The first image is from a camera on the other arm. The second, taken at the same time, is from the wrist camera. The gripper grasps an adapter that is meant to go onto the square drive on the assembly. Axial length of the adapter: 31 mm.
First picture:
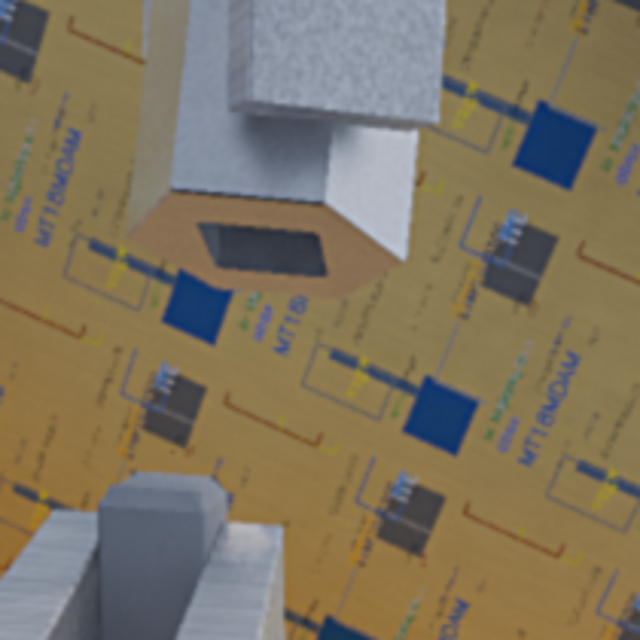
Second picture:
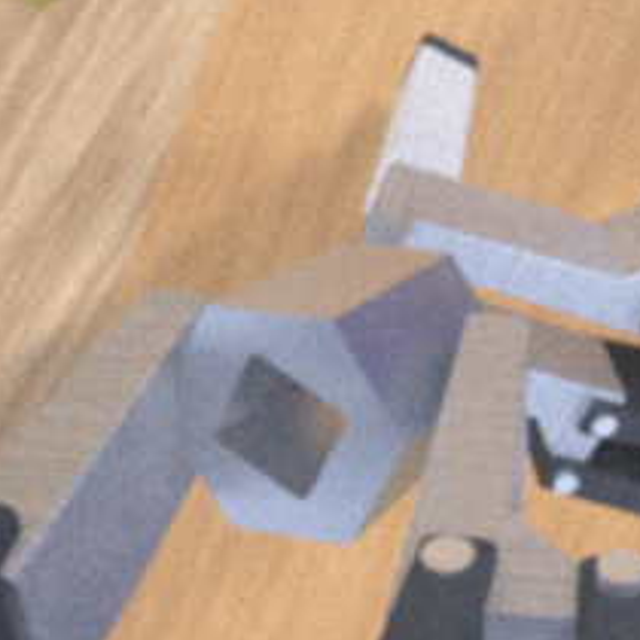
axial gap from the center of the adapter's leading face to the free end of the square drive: 26.6 mm

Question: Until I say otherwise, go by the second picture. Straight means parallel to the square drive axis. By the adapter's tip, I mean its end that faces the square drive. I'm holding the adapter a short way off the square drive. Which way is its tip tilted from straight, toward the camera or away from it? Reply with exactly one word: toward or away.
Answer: away
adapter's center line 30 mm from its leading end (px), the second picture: (284, 424)
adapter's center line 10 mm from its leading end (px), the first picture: (274, 163)
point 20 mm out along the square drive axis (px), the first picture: (164, 305)
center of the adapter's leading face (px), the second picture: (403, 344)

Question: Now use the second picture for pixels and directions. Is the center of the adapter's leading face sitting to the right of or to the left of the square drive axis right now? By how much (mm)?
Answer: right, 3.4 mm

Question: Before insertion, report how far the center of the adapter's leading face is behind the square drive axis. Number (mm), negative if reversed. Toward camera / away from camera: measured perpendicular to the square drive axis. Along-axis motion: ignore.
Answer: -10.8
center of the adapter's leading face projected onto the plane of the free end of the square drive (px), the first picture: (259, 489)
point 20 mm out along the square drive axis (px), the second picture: (369, 379)
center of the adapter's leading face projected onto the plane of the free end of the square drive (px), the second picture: (420, 256)
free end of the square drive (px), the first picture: (164, 481)

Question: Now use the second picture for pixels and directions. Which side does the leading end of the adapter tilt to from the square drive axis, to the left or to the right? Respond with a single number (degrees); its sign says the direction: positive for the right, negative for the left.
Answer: 22

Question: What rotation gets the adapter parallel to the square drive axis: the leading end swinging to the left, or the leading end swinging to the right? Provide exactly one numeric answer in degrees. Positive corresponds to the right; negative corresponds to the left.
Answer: -22
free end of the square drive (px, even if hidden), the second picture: (385, 311)
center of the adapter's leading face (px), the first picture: (265, 251)

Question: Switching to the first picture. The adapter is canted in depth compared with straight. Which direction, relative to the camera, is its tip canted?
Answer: Toward the camera

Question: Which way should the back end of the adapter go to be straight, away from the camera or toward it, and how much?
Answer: Toward the camera, 22 degrees.
